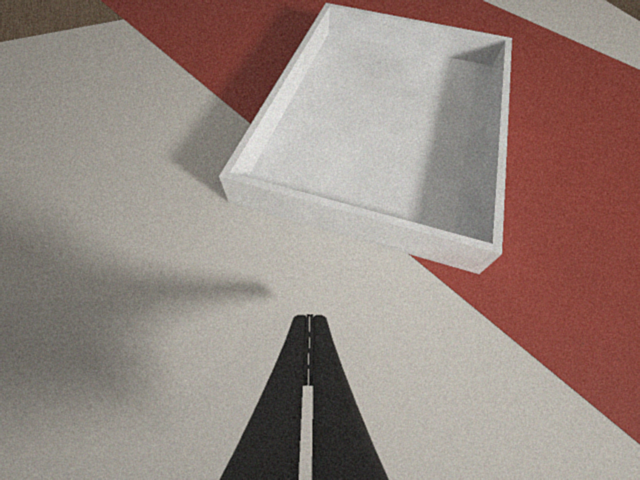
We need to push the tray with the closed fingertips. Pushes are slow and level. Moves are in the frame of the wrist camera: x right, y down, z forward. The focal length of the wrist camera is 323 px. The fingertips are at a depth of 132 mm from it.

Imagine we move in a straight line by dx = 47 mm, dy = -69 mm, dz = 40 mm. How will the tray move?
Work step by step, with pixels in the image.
The push goes from (309, 318) to (400, 171).
In the image, it goes mostly up.
The center of mass is at (385, 117). Projected to the push's height, it's at (388, 105).
The push's line passes right of the center of mass.
Pushing up, right of the center of mass, turns it counterclockwise.
Answer: It slides, and turns counterclockwise by about 10° (seen from above).

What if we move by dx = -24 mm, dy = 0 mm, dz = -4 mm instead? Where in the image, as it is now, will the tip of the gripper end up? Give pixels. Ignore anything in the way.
(249, 321)
